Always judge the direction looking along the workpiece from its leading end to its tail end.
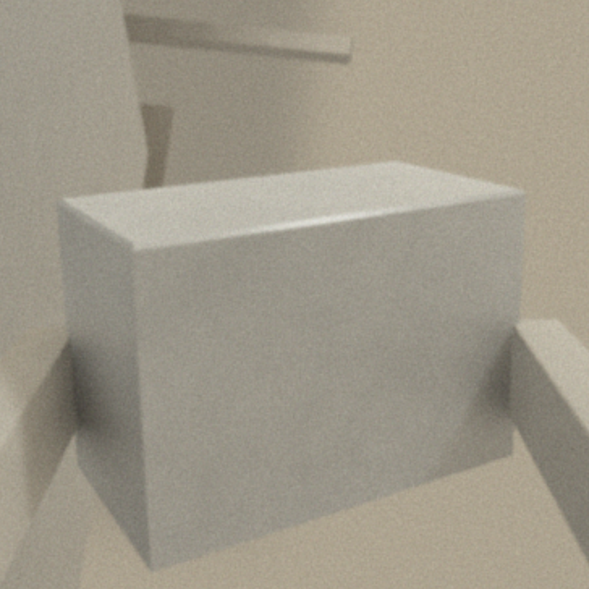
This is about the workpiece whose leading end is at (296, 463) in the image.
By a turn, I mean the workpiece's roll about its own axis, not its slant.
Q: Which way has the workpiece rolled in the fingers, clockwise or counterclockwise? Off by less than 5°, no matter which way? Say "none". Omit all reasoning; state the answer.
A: Clockwise
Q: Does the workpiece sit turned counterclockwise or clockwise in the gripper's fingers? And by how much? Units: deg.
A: 29° clockwise
